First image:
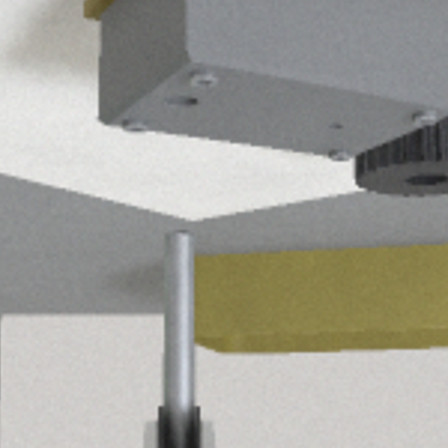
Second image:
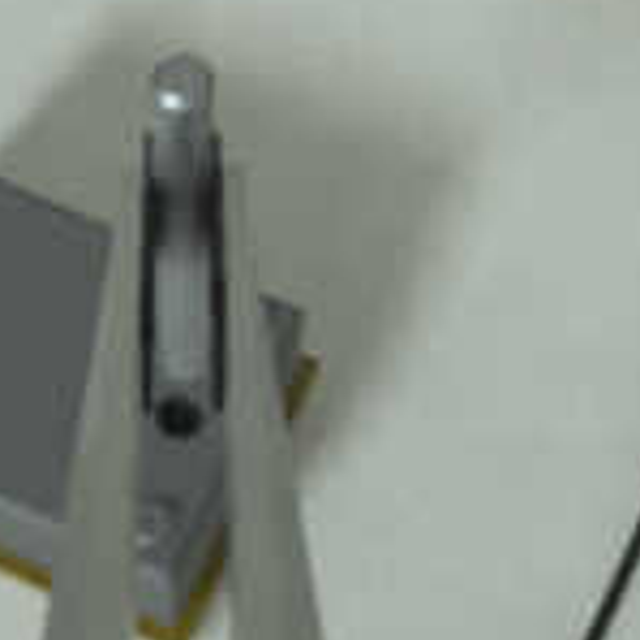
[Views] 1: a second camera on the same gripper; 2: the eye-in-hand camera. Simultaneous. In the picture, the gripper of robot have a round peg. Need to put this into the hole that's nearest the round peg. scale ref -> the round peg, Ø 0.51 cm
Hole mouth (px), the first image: (181, 102)
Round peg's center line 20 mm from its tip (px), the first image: (179, 352)
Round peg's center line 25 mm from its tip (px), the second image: (182, 262)
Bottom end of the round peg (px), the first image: (179, 232)
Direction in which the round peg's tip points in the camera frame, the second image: [0.00, 0.60, 0.80]

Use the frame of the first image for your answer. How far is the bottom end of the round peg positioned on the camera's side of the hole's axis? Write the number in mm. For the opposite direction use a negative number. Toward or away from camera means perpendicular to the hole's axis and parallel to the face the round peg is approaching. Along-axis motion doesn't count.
2
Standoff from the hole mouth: 23 mm

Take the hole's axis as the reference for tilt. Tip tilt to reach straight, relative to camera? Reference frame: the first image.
2° away from the camera.

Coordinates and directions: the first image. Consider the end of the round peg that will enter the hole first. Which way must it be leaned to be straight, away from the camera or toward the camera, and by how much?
Away from the camera, 2°
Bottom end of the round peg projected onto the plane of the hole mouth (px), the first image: (179, 98)
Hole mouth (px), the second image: (180, 415)
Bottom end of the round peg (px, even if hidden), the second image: (182, 361)
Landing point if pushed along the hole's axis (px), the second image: (182, 429)
